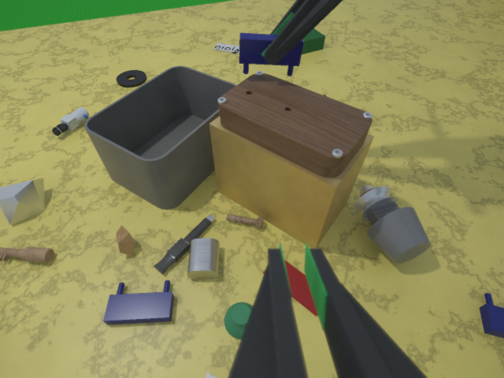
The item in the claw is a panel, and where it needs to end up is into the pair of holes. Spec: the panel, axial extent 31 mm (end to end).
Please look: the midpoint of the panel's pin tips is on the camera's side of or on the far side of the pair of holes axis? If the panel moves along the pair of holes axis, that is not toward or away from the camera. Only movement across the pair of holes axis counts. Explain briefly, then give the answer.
Leading end at (267, 74), pair of holes at (268, 100)
Gap along the axis ≈ 4.1 mm
Pushed straight in, it lands at (267, 78)
Its miss has a component of 21.6 px away from the camera
Scale that way ≈ 0.69 px/mm
Offset = 21.6 / 0.69 = 31.3 mm
Answer: far side
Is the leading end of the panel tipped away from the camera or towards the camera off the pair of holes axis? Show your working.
If it were straight, the panel would be seen about 61° from end-on
It's seen about 58° from end-on
Its tail end leans 61 - 58 = 3° towards the camera, so its leading end points away from the camera
Answer: away
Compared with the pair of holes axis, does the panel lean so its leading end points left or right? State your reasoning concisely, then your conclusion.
Leading end at (267, 74)
30 mm back along its center line: (271, 38)
If it were straight, that would be at (269, 37)
The difference has a component of 2.0 px right
At about 1.33 px/mm, that's 2.0 / 1.33 = 1.5 mm
Its tail end leans asin(1.5 / 30) = 3° that way, so its leading end points left
Answer: left
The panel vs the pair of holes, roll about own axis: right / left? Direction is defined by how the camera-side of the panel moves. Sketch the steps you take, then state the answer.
Across its leading end, its midline runs from (243, 73) to (292, 75)
Matched to the pair of holes, that would run from (248, 65) to (288, 83)
So it's rolled about 37° right
Answer: right
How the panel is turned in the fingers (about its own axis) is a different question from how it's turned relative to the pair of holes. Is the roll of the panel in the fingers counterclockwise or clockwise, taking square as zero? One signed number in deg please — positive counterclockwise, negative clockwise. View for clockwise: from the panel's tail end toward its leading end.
3
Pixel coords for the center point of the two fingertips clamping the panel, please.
(267, 55)
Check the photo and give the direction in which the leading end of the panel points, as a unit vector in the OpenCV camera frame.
[-0.06, 0.60, 0.80]
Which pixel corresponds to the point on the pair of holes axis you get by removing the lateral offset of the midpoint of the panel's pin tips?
(268, 95)
